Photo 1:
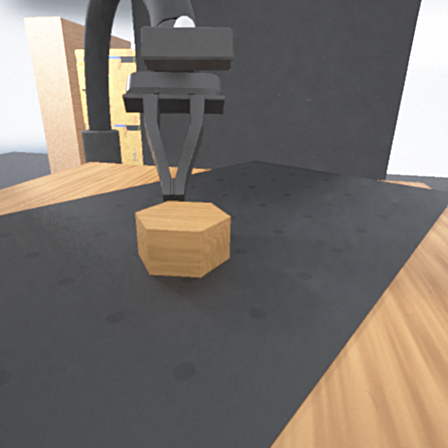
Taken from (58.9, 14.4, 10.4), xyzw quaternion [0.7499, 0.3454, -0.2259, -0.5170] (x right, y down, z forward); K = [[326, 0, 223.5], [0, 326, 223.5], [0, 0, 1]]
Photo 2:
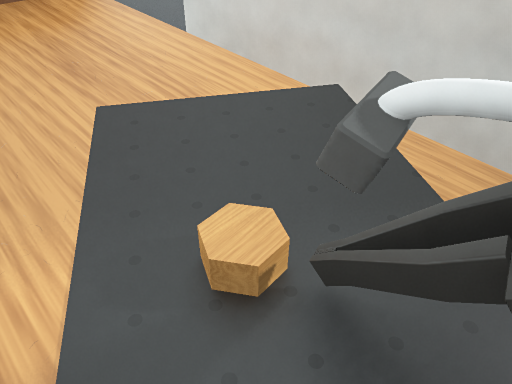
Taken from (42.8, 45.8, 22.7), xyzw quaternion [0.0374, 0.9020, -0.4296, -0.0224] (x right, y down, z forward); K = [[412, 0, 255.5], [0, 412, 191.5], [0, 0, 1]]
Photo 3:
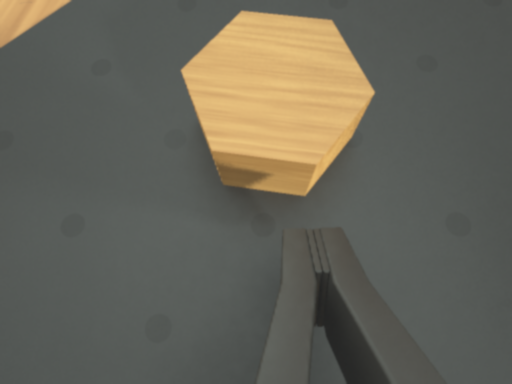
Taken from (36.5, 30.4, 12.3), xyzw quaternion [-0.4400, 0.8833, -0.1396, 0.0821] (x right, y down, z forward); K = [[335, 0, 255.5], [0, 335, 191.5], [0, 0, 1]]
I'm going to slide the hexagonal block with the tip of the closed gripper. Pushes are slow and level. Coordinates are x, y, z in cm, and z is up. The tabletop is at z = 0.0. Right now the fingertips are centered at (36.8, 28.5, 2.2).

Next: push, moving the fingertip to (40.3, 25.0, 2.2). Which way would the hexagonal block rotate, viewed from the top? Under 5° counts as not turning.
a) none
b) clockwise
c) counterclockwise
c

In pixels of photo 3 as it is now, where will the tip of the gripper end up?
(321, 112)

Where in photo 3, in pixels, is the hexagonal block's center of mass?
(274, 106)

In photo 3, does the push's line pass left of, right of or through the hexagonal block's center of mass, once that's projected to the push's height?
Right of it
